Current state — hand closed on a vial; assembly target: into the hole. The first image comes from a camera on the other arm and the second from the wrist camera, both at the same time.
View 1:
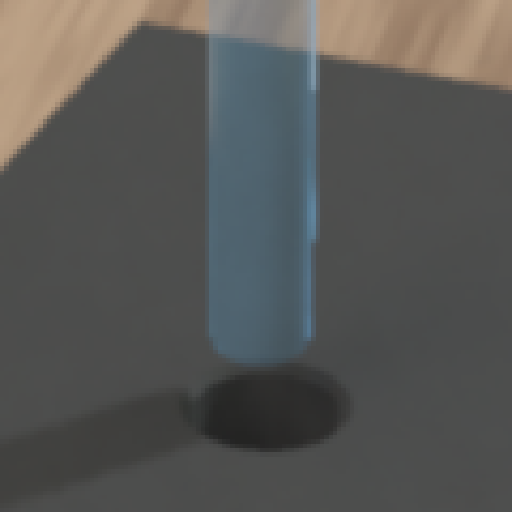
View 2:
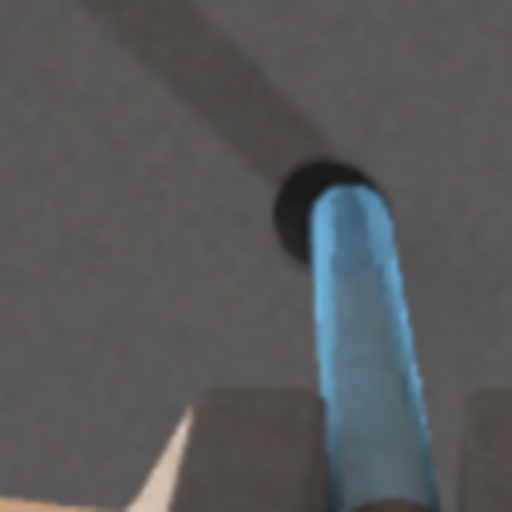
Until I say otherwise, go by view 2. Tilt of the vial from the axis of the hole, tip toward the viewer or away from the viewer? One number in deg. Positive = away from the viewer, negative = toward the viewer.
+0.1
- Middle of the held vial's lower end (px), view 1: (259, 341)
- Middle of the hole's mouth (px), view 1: (265, 404)
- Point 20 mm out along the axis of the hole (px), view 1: (268, 189)
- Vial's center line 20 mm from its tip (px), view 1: (261, 125)
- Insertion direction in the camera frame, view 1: [0.03, 0.88, 0.47]
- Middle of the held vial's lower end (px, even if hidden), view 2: (349, 221)
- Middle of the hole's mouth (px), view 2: (328, 217)
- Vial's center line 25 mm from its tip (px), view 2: (358, 293)
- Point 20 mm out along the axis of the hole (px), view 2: (335, 273)
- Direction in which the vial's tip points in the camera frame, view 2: [-0.06, -0.41, 0.91]
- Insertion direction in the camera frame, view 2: [-0.07, -0.41, 0.91]
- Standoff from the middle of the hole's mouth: 4.7 mm
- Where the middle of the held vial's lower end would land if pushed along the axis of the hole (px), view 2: (347, 209)
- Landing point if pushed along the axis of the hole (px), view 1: (259, 389)
